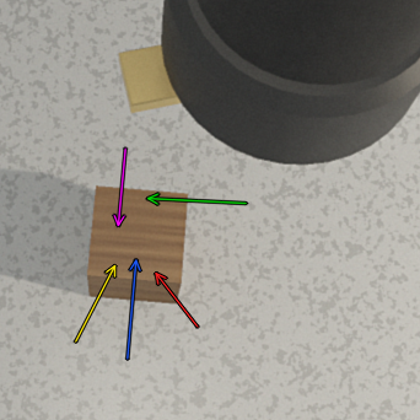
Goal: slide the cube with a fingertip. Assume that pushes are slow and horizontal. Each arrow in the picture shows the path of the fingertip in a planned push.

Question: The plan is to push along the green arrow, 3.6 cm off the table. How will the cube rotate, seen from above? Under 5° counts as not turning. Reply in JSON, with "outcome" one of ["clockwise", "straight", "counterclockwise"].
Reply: {"outcome": "counterclockwise"}
